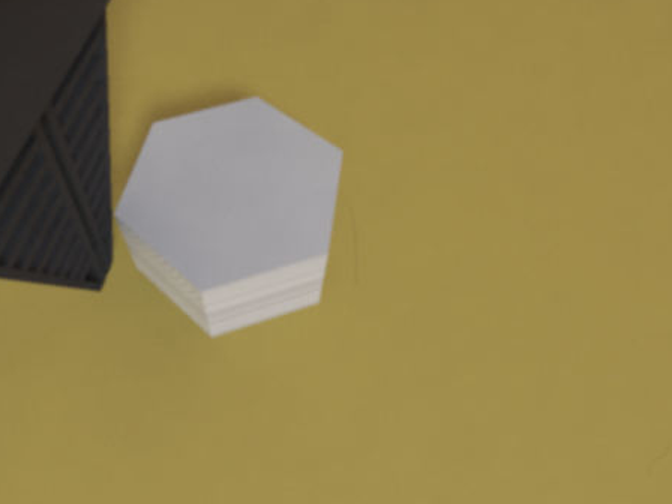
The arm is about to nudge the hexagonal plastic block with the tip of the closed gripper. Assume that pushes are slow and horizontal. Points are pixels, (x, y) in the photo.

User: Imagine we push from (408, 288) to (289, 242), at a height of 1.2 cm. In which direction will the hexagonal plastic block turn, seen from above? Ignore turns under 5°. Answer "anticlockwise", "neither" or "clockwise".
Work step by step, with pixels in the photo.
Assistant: In the photo, it goes mostly left.
The center of mass is at (235, 211). Projected to the push's height, it's at (235, 221).
The push's line passes through the center of mass.
Pushing left, through the center of mass, slides it with almost no turn.
Answer: neither
